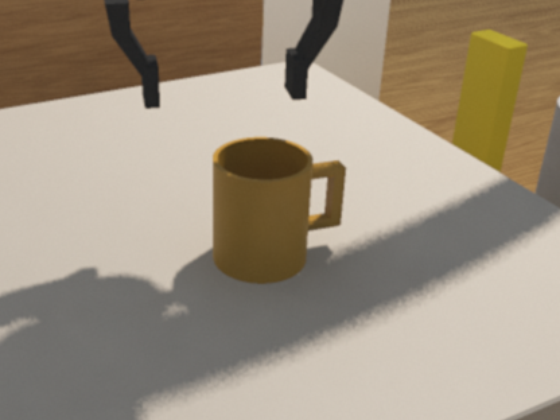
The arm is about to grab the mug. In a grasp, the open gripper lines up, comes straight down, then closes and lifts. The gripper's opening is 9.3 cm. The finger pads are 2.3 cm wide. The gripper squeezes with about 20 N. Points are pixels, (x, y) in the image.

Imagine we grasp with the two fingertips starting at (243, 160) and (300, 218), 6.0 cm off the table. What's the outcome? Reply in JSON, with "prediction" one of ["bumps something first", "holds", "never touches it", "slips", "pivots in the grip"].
{"prediction": "holds"}
